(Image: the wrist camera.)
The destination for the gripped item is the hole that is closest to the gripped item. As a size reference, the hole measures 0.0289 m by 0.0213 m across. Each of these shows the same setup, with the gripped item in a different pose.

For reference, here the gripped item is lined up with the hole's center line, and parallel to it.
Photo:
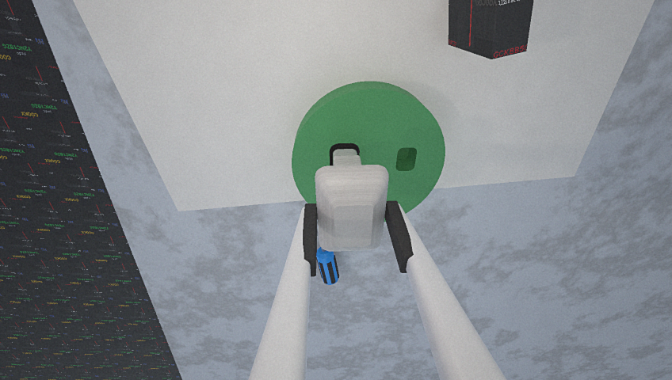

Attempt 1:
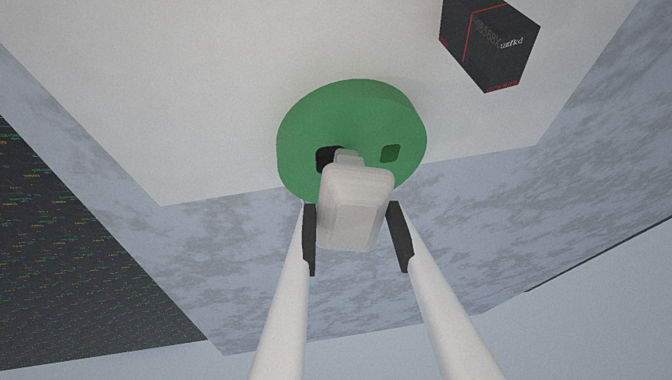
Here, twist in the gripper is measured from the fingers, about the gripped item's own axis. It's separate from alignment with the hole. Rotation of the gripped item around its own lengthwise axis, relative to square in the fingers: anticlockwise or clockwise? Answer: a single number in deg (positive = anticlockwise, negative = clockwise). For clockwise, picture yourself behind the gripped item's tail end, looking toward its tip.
-9.5
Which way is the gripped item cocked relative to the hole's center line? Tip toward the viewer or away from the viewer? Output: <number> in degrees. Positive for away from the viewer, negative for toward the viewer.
+19.6

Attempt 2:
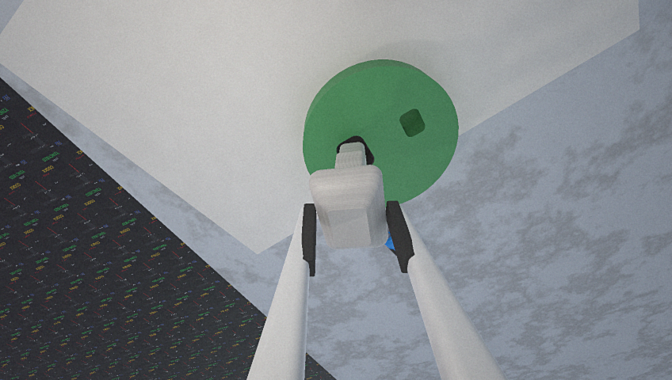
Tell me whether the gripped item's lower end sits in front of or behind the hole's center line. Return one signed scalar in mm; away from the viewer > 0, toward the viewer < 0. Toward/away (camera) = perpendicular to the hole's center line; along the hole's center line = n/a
-3.4
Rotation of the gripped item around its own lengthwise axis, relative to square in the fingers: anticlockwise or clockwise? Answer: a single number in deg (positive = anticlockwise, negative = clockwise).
+9.8
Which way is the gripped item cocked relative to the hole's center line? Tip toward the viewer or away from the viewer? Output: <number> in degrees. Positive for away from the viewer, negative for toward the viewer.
-2.5

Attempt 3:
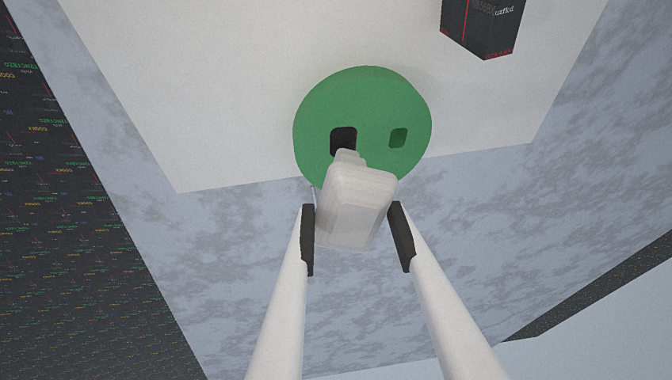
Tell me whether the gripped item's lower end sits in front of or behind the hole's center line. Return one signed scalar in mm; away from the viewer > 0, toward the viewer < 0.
-1.5
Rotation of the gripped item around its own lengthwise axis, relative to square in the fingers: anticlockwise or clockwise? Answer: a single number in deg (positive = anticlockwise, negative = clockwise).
-16.1
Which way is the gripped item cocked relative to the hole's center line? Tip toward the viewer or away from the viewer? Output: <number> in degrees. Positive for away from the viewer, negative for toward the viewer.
+12.3

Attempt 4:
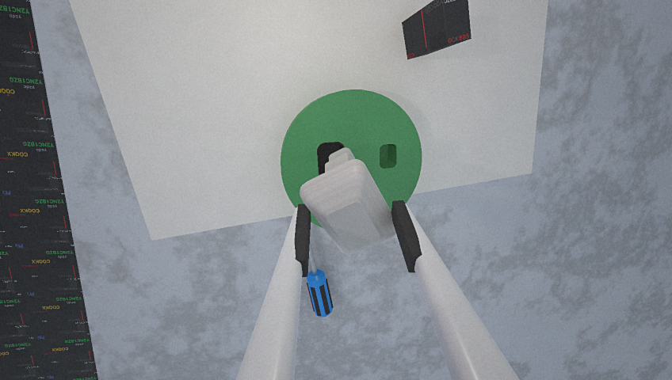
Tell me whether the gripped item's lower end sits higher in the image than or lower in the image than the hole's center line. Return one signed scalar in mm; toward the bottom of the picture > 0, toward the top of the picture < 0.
-0.6
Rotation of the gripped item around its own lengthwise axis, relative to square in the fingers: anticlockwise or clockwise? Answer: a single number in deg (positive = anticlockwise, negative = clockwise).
+27.8
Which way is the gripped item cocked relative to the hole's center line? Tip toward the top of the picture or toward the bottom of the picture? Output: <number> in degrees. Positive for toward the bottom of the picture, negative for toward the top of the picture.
-17.5

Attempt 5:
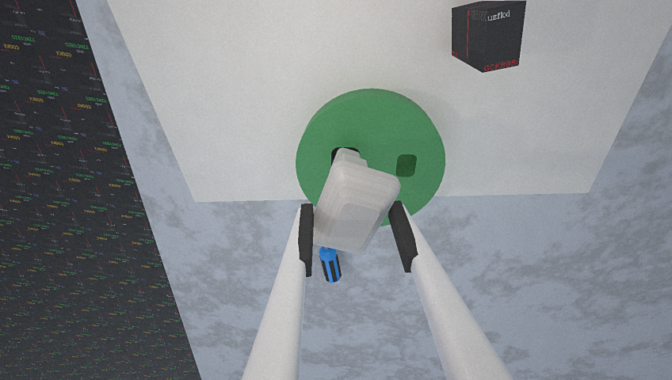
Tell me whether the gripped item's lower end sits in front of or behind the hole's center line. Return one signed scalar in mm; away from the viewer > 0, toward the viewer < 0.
-6.3
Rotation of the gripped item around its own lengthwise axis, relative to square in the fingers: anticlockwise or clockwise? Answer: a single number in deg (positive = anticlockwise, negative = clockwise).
-20.4

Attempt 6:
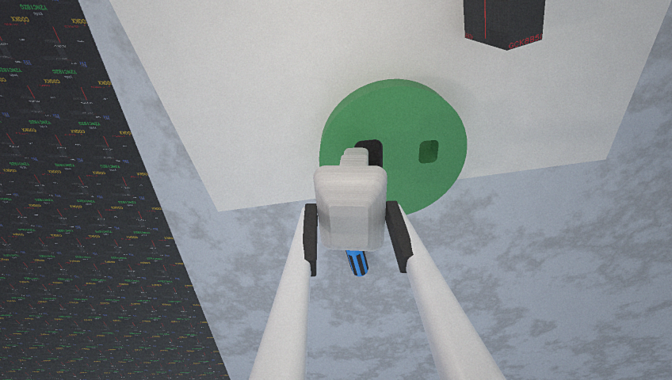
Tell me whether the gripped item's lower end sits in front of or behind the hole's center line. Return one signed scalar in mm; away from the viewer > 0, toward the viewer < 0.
-6.0
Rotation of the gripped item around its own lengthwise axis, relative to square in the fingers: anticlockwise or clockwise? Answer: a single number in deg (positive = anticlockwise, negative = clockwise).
+2.8

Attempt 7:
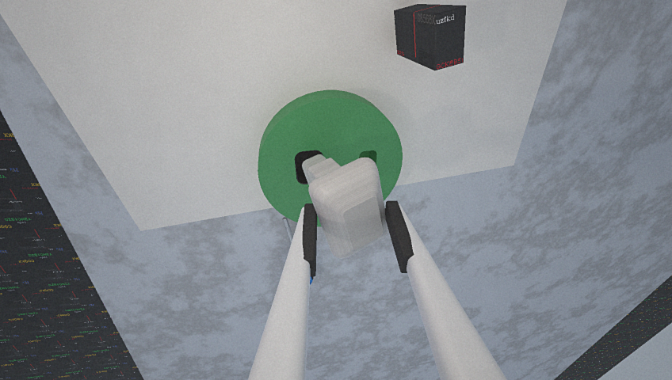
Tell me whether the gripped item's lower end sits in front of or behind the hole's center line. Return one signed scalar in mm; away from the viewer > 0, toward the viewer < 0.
-4.2
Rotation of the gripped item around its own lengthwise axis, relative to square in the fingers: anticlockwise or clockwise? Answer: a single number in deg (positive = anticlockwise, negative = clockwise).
+14.0
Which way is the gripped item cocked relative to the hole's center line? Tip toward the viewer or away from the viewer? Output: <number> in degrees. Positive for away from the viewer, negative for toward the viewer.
+1.6
